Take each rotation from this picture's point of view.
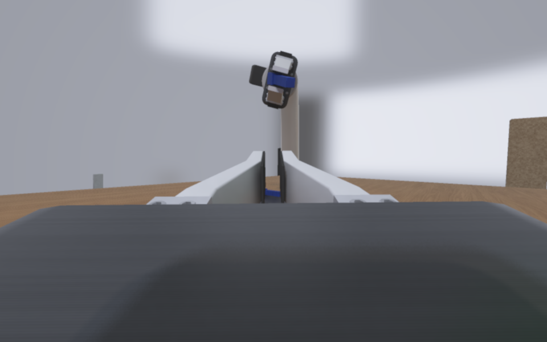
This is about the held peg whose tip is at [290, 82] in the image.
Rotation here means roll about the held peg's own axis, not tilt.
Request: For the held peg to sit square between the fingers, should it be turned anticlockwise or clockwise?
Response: Clockwise
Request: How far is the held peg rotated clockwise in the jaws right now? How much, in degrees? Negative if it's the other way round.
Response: -11
